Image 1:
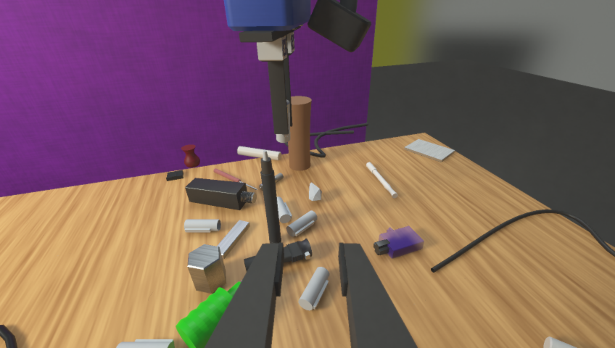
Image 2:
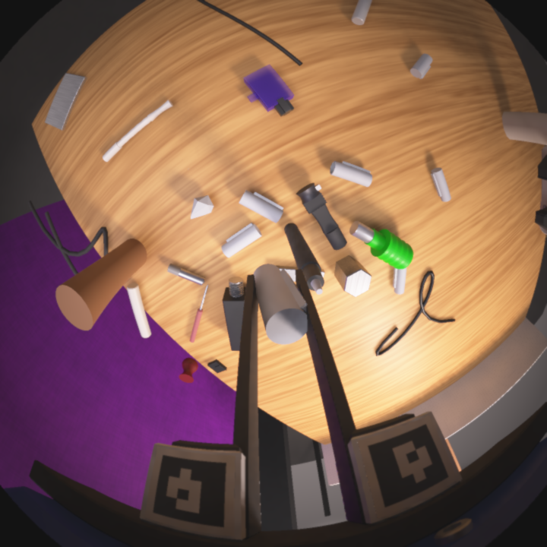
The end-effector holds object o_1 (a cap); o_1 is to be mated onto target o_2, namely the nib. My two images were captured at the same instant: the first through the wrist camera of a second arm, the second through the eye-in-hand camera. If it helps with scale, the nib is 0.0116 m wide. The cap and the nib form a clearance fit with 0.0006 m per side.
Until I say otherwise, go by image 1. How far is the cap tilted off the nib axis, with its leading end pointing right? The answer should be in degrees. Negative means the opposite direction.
-2
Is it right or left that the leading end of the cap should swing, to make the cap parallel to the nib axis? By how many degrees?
right, 2°
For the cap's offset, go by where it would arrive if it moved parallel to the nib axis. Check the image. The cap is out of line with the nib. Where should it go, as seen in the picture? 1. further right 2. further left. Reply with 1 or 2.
2
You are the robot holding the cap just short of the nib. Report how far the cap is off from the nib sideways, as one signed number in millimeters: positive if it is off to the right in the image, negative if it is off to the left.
+19.7 mm
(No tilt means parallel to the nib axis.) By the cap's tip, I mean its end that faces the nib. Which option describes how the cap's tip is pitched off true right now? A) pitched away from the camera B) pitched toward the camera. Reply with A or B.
A
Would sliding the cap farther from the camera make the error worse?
Yes
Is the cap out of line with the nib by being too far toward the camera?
No
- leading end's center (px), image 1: (283, 139)
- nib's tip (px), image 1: (264, 151)
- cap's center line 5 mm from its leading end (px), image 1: (283, 135)
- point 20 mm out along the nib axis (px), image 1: (262, 131)
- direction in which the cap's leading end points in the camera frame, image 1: [-0.03, 0.75, 0.66]
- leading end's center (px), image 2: (267, 277)
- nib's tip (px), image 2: (319, 291)
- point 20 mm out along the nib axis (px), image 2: (329, 314)
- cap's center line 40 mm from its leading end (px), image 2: (287, 325)
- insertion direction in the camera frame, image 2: [-0.05, -0.46, 0.89]
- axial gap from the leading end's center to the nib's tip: 1.3 mm
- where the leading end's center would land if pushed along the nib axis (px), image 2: (267, 276)
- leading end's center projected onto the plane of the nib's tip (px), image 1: (283, 140)
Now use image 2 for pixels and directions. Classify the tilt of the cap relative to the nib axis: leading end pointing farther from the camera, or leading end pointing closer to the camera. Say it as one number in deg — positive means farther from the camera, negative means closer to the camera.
+3
